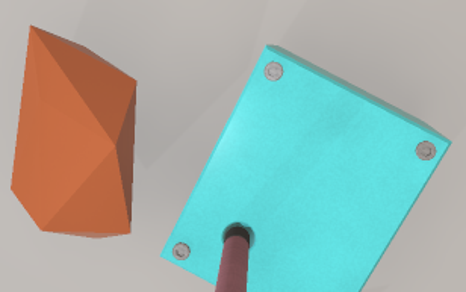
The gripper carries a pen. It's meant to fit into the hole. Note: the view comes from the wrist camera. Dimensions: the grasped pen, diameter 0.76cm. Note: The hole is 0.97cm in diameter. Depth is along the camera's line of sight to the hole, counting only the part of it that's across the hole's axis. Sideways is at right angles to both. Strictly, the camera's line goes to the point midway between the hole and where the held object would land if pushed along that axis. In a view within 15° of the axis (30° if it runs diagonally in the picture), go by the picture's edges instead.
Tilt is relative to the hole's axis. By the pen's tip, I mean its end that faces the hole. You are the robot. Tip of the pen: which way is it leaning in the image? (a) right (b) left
b
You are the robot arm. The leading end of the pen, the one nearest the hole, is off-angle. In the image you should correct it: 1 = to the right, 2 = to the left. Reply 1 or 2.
1
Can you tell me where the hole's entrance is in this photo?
[238, 238]
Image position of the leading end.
[237, 237]
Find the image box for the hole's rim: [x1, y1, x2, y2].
[223, 223, 254, 253]
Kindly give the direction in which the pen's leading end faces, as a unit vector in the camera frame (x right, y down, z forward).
[0.05, -0.24, 0.97]
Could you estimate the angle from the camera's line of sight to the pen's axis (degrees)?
19.1°
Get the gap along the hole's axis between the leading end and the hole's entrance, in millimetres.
0 mm
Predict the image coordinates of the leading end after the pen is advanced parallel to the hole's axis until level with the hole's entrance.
[237, 236]
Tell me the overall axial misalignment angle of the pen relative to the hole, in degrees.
5.3°
